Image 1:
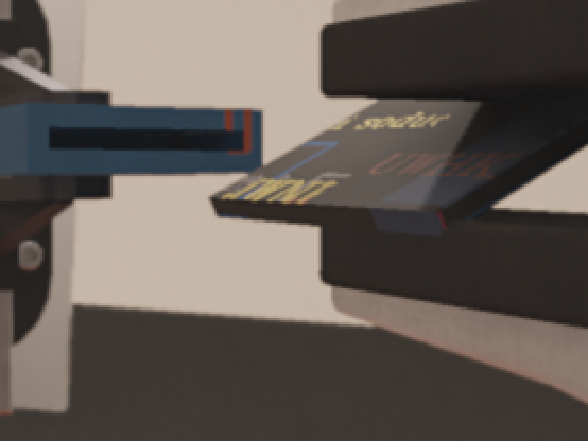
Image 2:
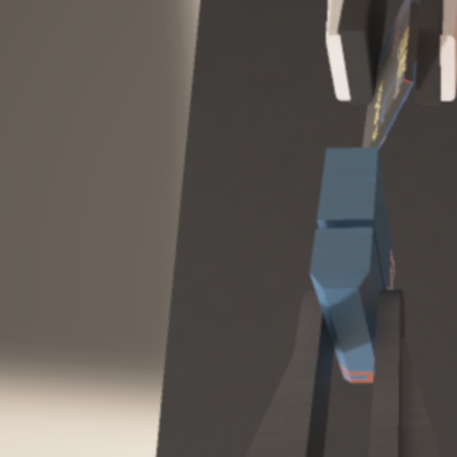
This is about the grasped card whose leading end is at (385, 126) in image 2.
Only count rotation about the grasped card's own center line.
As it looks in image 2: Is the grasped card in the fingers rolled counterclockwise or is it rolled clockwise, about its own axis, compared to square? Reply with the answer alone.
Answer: clockwise
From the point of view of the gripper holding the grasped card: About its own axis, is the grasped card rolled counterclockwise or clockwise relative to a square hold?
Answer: counterclockwise
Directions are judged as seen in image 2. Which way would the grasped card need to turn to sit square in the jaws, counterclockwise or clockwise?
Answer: counterclockwise
